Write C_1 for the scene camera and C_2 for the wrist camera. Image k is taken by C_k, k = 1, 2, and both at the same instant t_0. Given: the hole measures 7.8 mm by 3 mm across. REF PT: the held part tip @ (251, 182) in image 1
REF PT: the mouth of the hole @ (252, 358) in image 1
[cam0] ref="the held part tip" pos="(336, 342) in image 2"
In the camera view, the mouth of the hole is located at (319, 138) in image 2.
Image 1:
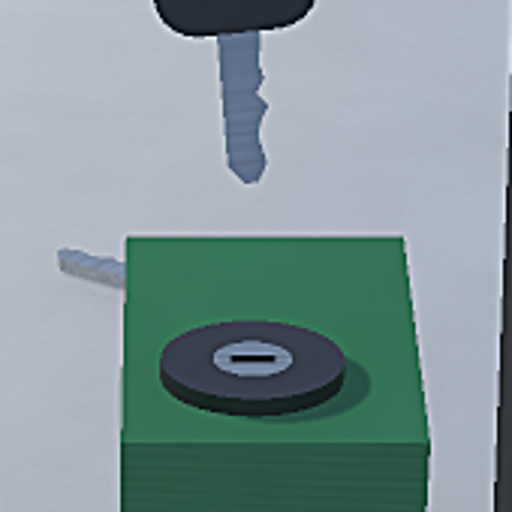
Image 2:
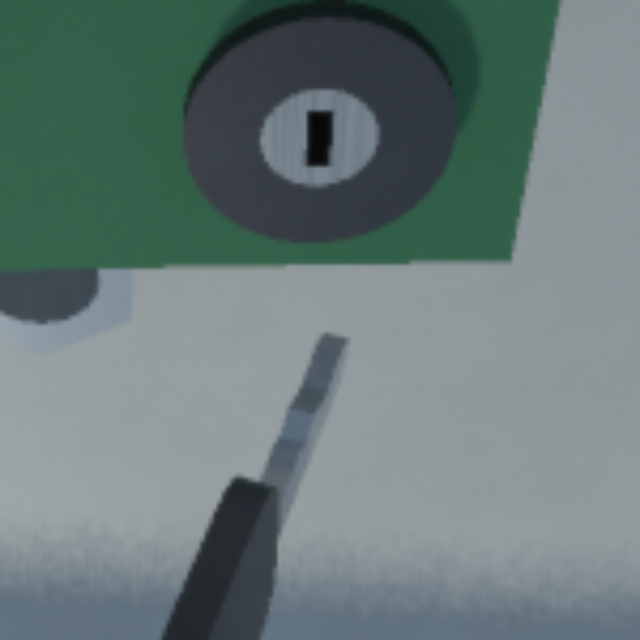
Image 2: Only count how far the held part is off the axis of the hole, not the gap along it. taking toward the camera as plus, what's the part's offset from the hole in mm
-1.0 mm

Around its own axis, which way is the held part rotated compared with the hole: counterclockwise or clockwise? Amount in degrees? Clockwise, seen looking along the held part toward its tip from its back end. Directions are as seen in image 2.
1° clockwise

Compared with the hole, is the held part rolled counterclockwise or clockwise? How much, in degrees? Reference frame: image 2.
1° clockwise

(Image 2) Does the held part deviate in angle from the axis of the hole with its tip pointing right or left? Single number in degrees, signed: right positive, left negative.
21

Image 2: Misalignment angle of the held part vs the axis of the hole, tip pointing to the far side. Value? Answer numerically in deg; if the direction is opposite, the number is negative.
-4

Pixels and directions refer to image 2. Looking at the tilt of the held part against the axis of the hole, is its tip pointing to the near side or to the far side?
near side
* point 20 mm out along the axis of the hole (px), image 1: (256, 250)
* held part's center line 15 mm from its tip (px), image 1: (244, 91)
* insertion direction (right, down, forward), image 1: [0.03, 0.84, 0.55]
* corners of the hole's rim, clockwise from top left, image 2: (307, 110), (334, 110), (330, 165), (305, 166)
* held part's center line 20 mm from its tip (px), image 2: (274, 494)
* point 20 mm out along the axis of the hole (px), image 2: (329, 255)
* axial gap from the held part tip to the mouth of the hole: 32.2 mm
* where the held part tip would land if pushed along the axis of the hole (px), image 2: (319, 145)
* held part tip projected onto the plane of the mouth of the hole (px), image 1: (246, 359)
